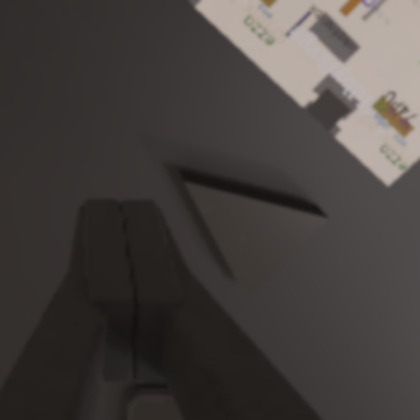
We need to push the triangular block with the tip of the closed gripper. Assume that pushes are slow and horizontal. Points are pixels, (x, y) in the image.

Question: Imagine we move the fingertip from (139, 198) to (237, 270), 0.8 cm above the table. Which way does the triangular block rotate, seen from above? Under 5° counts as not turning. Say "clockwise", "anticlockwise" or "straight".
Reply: anticlockwise
